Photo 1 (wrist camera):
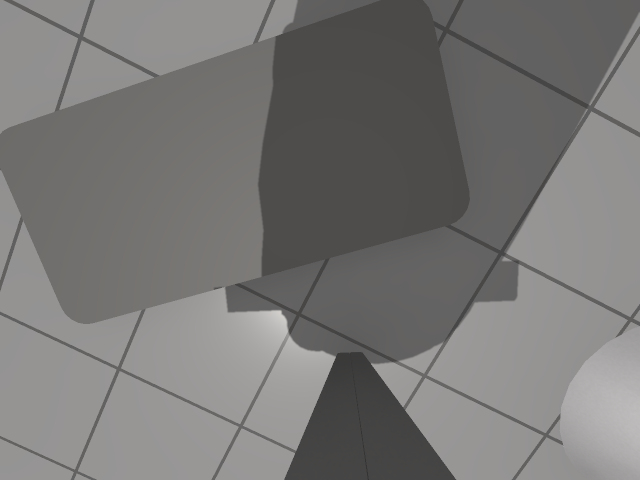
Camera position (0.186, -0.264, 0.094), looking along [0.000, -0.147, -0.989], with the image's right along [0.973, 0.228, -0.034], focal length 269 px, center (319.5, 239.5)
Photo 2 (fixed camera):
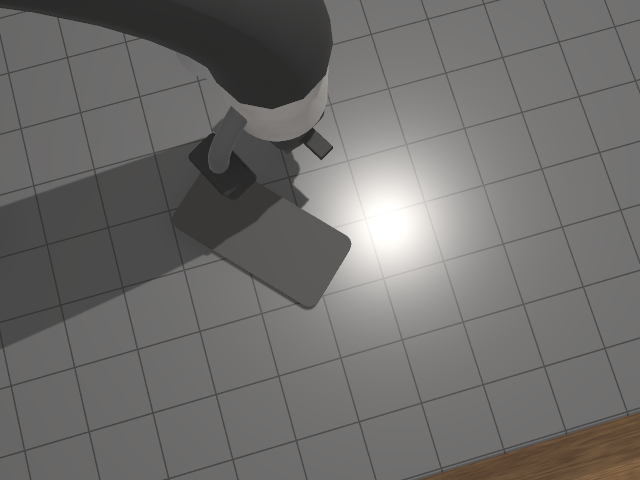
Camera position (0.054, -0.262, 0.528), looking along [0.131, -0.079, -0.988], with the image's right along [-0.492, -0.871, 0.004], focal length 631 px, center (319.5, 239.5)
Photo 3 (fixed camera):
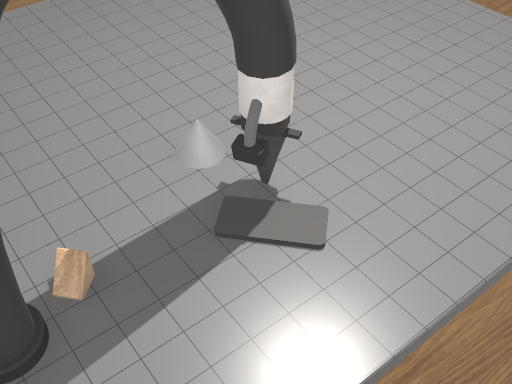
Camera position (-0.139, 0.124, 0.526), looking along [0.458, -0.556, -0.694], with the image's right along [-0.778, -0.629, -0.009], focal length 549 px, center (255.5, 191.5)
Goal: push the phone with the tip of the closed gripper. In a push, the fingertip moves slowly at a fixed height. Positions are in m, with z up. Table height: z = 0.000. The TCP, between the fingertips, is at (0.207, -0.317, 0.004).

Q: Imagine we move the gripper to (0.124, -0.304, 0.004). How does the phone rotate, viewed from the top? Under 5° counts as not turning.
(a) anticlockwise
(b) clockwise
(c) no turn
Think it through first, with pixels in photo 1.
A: The push goes from (349, 357) to (131, 270).
In photo 1, it goes mostly left.
The center of mass is at (233, 177).
The push's line passes below the center of mass.
Pushing left, below the center of mass, turns it clockwise.
Answer: b
